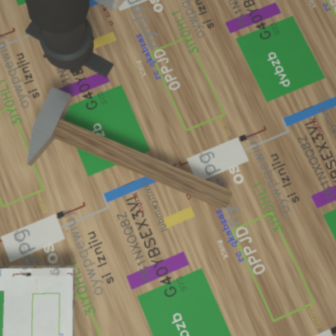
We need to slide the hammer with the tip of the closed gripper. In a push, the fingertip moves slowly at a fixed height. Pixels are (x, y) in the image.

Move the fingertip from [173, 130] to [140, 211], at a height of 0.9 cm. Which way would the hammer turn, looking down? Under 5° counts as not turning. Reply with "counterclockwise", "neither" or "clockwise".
clockwise
